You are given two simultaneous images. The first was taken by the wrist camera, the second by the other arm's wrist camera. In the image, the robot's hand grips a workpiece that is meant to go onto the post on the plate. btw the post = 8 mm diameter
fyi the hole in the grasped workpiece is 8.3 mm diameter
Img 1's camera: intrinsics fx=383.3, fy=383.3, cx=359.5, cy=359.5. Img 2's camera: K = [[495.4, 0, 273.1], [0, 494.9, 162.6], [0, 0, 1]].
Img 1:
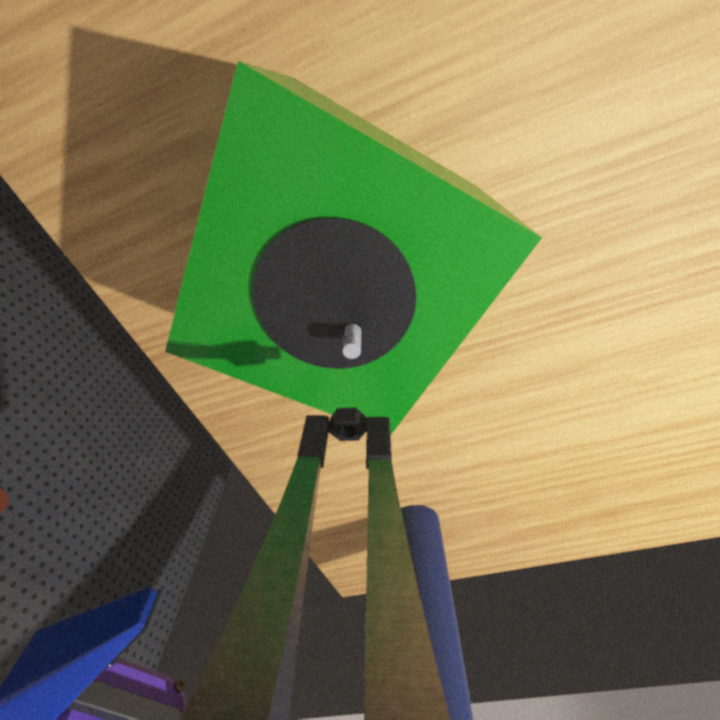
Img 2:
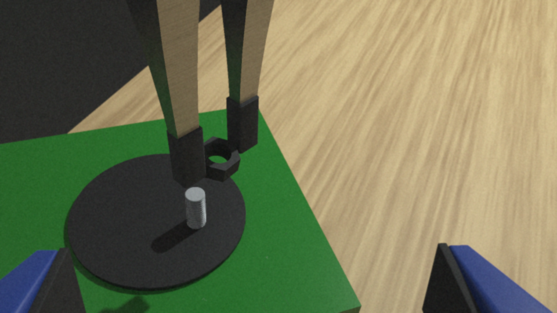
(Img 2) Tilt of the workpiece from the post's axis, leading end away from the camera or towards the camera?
Away

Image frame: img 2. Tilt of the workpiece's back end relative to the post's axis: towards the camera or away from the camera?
Towards

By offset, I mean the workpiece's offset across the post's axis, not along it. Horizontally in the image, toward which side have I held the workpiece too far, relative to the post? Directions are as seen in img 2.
The right.

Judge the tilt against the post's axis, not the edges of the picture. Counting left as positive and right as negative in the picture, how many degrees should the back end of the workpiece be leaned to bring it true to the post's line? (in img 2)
6°

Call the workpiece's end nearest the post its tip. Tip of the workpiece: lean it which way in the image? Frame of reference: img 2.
Right

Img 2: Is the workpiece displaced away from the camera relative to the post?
No

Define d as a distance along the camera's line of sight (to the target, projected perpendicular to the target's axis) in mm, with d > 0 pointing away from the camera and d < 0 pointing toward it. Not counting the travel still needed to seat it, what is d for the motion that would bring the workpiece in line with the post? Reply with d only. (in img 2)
11
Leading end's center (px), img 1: [348, 417]
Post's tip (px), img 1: [351, 351]
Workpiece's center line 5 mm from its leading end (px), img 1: [347, 427]
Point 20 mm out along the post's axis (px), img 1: [349, 379]
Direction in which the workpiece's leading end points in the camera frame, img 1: [0.02, -0.71, 0.71]
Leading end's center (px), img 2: [216, 165]
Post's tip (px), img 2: [194, 193]
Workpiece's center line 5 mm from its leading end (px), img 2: [218, 156]
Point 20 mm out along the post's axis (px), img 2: [192, 156]
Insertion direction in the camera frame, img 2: [-0.07, 0.72, 0.69]
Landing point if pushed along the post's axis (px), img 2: [217, 214]
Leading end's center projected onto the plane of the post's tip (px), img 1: [350, 377]
